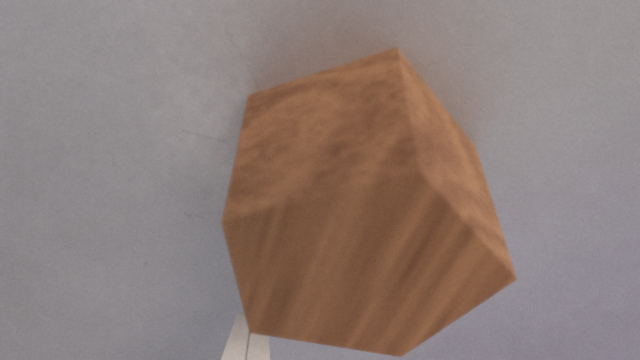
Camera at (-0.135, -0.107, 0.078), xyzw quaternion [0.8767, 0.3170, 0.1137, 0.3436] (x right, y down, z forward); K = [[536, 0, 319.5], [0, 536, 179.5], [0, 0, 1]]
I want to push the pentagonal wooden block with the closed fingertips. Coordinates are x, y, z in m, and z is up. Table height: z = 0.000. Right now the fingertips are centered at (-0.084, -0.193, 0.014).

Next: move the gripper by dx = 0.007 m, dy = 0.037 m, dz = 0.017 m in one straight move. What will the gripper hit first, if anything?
The pentagonal wooden block
